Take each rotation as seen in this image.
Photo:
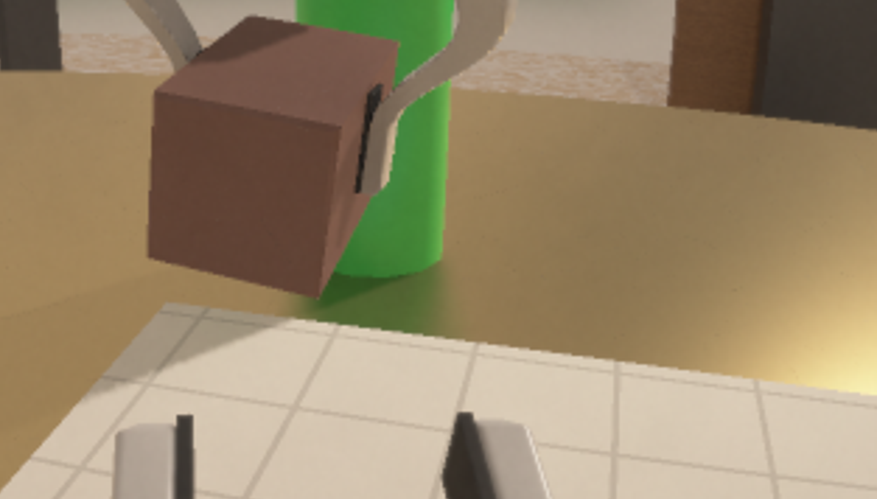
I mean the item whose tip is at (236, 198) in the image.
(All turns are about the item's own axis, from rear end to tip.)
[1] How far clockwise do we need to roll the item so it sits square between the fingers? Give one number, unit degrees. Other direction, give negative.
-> 0
